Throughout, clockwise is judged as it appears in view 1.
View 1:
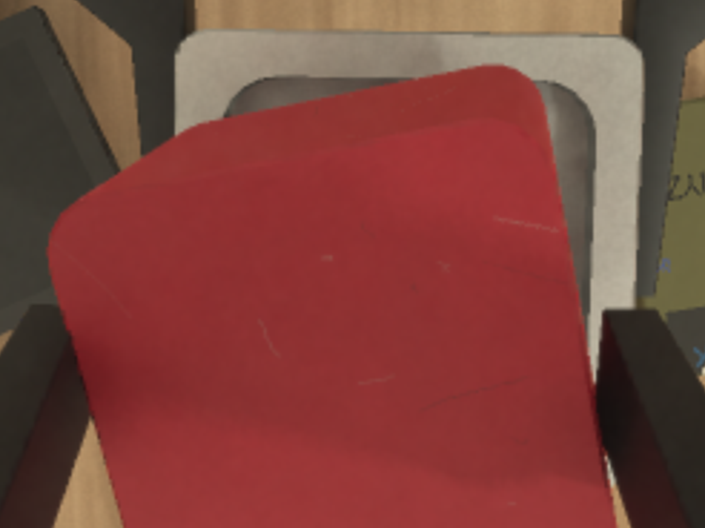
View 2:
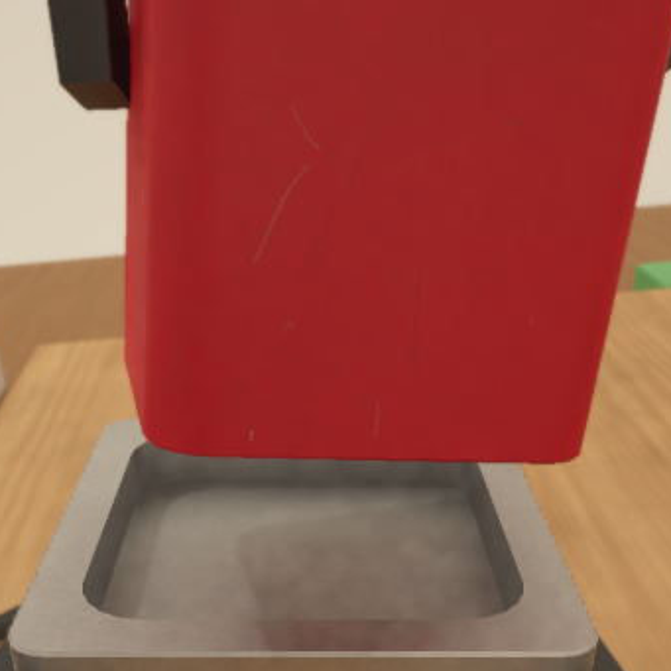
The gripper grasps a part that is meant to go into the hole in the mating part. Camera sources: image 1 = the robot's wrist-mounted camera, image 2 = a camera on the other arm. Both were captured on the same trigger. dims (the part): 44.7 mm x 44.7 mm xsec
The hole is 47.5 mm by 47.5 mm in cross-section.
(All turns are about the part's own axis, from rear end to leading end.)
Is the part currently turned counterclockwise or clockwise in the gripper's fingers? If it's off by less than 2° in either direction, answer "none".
Counterclockwise
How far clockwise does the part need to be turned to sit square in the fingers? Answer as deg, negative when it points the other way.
12.9
